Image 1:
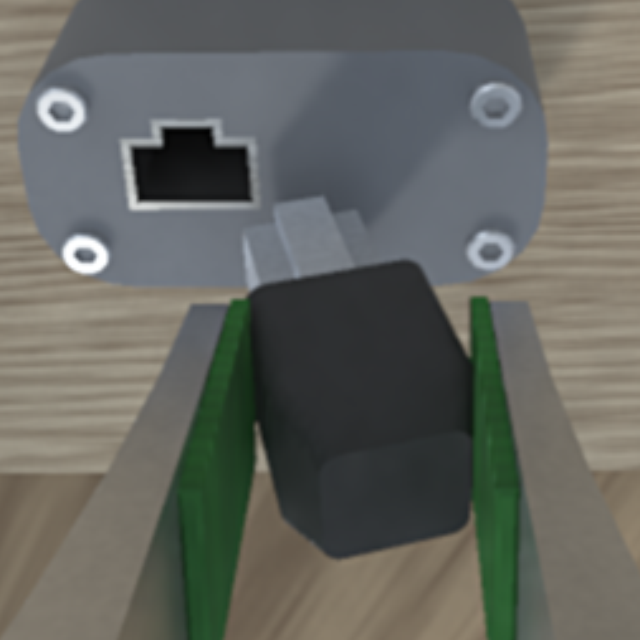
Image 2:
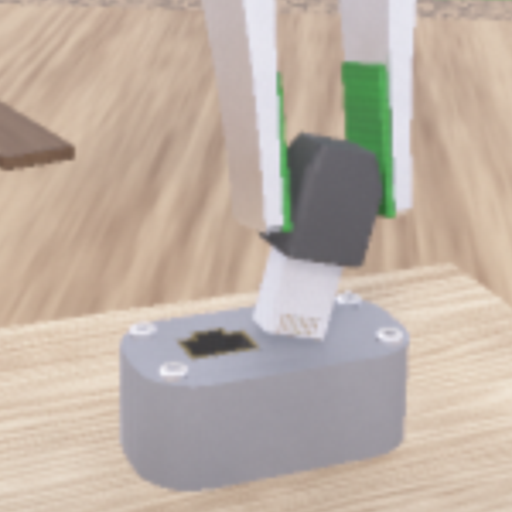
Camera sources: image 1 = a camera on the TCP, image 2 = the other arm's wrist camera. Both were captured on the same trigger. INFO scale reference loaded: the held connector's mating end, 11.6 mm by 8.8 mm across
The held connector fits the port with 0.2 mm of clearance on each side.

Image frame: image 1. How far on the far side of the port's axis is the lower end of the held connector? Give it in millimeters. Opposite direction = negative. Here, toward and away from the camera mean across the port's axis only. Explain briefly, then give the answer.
Image 1: leading end at [301, 245], port at [191, 174]
Image 2: leading end at [287, 330], port at [218, 344]
Let g be the gap along the axis, d the offset away from image 1's camera, and s the offset to the right in image 1
s ≈ 12.1 mm
In image 1 it looks 4.4 mm out along the axis: 0.57 g + 0.82 d - 0.07 s = 4.4
In image 2 it looks 2.7 mm out along the axis: 0.9 g - 0.42 d + 0.07 s = 2.7
Solving: g = 3.8 mm, d = 3.8 mm
So: 3.8

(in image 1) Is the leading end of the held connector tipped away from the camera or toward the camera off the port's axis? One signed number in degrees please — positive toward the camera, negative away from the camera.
-6

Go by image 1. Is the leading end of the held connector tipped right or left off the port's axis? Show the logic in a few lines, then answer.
Leading end at [301, 245]
30 mm back along its center line: [379, 448]
If it were straight, that would be at [277, 471]
The difference has a component of 95.4 px right
At about 12.46 px/mm, that's 95.4 / 12.46 = 7.7 mm
Its tail end leans asin(7.7 / 30) = 15° that way, so its leading end points left
So: Left
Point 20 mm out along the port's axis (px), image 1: [159, 300]
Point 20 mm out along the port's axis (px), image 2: [219, 242]
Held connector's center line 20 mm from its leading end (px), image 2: [316, 225]
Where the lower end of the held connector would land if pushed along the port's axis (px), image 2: [287, 349]
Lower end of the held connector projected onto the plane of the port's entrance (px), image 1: [303, 222]

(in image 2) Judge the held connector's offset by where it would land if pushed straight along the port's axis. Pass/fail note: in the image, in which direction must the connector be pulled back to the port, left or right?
Left

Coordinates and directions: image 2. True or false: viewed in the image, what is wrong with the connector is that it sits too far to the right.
True

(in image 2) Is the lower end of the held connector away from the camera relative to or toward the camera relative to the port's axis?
Toward

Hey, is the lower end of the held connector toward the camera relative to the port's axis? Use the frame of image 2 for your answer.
Yes
